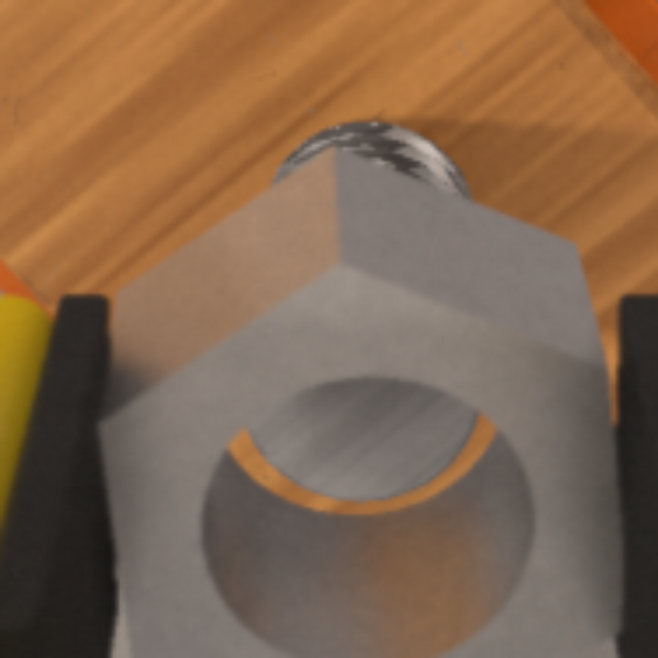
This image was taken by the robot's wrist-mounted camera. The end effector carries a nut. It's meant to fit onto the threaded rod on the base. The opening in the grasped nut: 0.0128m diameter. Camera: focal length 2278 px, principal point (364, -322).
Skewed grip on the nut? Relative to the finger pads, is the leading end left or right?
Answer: Left
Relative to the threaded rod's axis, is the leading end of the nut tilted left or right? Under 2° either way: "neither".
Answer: Left
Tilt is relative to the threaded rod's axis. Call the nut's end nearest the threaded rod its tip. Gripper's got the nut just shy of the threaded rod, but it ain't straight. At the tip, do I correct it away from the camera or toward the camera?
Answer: Away
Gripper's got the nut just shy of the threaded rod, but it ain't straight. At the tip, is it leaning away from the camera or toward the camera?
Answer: Toward
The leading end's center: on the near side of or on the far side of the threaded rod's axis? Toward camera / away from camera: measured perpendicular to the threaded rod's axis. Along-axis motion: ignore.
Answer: Near side
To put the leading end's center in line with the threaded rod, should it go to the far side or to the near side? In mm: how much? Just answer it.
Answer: 4.9 mm to the far side
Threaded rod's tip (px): (359, 391)
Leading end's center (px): (359, 382)
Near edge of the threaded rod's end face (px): (365, 275)
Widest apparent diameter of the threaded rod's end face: 246 px
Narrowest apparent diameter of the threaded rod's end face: 228 px
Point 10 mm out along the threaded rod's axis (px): (353, 504)
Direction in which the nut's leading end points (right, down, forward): [-0.04, -0.24, 0.97]
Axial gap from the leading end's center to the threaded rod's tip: 8.8 mm
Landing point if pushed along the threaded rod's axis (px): (363, 291)
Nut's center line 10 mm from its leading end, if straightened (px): (352, 506)
